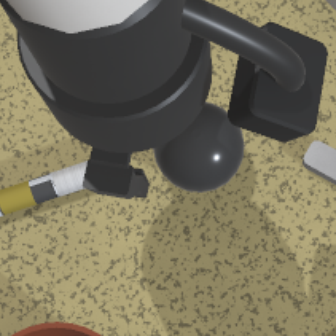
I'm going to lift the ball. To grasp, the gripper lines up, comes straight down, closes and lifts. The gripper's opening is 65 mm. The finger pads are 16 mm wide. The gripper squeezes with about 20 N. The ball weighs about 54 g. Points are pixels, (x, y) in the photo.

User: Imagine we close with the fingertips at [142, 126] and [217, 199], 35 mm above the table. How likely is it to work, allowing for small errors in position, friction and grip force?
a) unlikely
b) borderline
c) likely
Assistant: b
